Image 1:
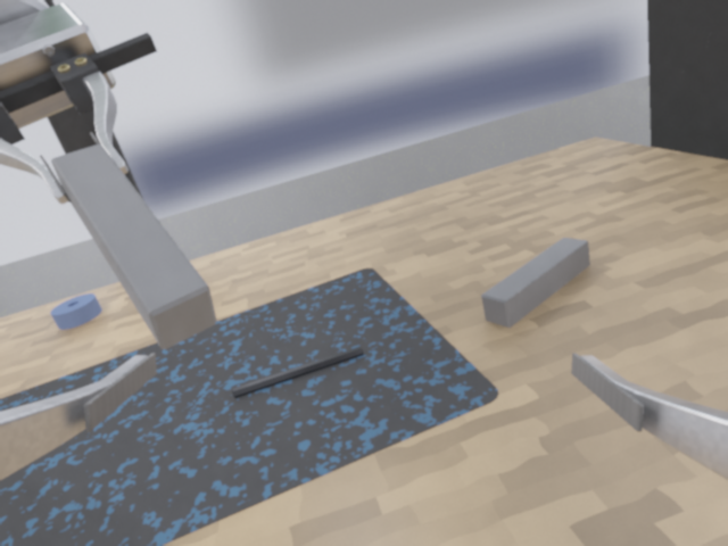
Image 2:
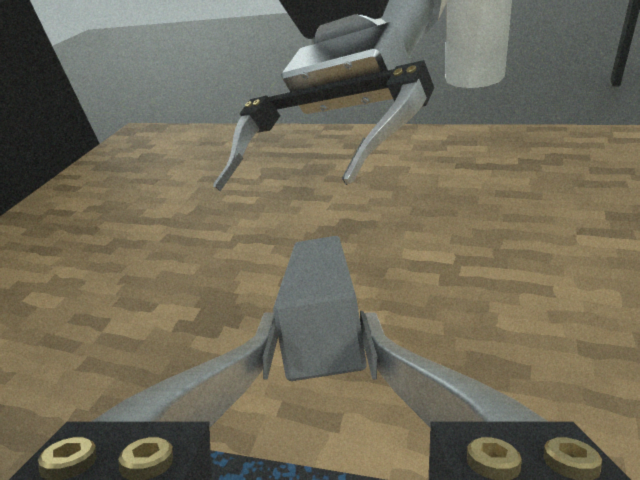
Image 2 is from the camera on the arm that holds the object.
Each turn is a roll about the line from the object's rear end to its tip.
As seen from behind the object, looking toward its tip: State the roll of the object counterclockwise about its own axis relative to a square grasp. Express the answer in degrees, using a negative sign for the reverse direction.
9

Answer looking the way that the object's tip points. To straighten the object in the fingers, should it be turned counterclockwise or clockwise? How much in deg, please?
Clockwise, 9°

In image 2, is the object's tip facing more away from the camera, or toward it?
Away

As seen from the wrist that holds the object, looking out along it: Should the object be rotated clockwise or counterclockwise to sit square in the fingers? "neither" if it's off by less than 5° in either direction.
Clockwise

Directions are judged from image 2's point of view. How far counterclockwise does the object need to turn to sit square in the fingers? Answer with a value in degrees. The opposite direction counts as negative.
-9
